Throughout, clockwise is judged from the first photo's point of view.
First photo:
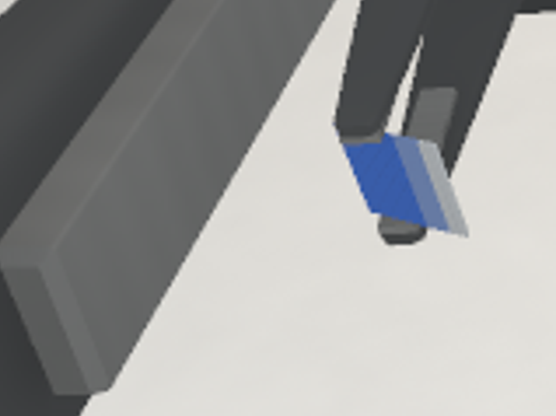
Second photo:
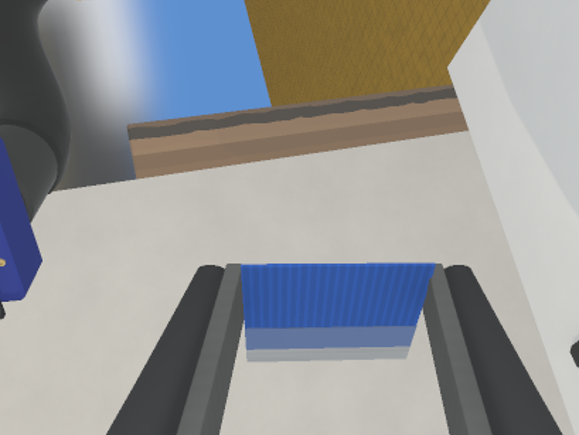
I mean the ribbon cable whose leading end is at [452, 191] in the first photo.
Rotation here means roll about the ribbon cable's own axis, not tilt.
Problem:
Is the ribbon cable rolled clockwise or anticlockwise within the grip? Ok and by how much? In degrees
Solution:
4° clockwise
